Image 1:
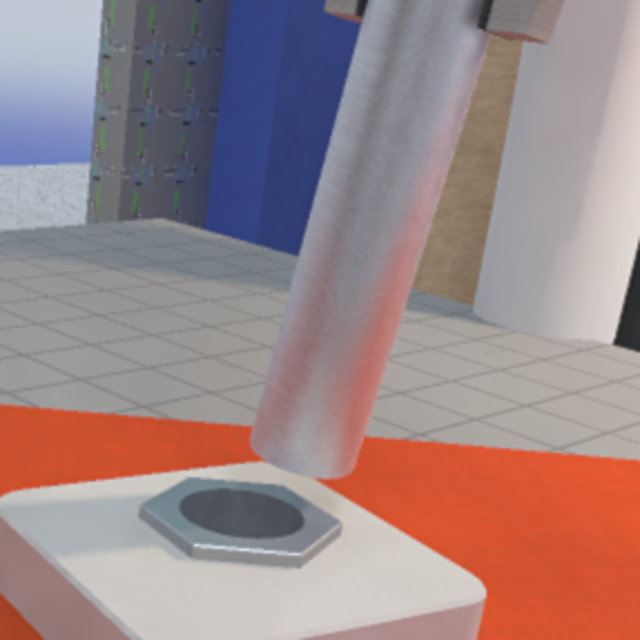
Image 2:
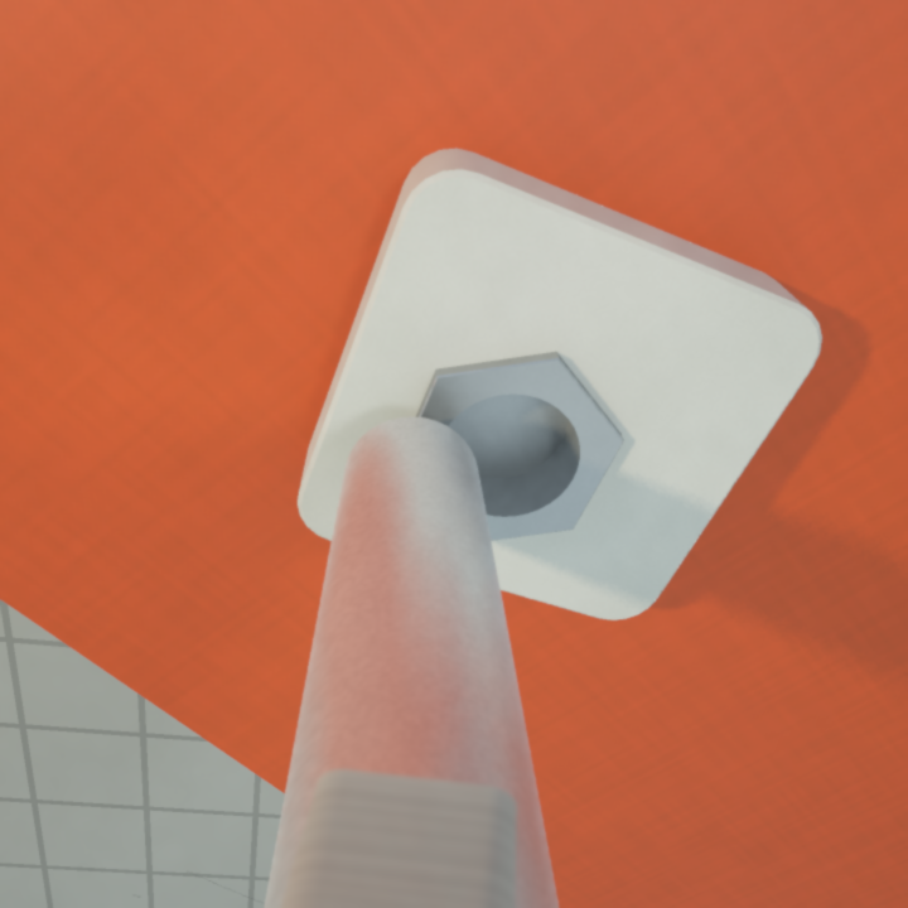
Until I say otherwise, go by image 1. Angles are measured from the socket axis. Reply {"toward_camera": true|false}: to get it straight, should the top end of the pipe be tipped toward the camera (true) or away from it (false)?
{"toward_camera": false}

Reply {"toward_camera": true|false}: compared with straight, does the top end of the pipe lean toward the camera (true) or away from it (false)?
{"toward_camera": true}

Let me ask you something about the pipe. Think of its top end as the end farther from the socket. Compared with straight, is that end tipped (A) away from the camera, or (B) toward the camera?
B

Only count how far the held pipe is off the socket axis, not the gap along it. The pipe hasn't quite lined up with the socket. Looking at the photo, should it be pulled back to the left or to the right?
It should be pulled back to the left.

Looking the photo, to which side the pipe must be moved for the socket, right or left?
Left

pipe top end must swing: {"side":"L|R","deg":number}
{"side":"L","deg":7}

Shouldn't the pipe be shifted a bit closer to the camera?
Yes
